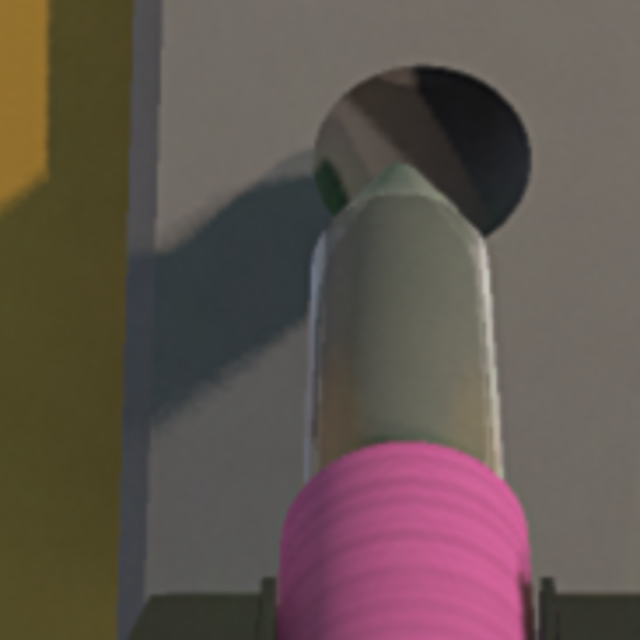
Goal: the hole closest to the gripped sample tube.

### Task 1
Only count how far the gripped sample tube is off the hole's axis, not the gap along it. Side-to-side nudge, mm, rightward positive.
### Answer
1.5 mm
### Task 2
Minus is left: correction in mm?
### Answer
1.5 mm
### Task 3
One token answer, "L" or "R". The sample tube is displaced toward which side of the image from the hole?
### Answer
L
